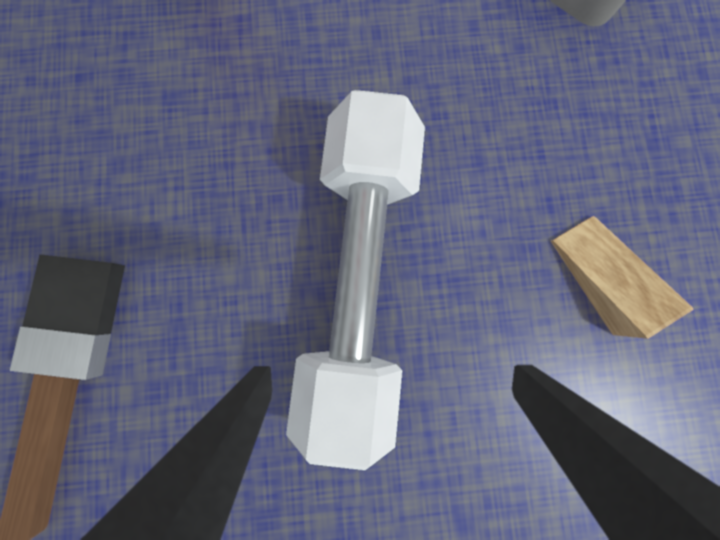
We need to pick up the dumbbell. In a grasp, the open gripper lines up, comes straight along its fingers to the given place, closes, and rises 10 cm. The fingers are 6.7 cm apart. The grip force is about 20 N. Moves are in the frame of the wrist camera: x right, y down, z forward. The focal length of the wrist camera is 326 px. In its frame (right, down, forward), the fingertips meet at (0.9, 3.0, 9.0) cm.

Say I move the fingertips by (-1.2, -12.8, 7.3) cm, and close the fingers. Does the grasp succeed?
No
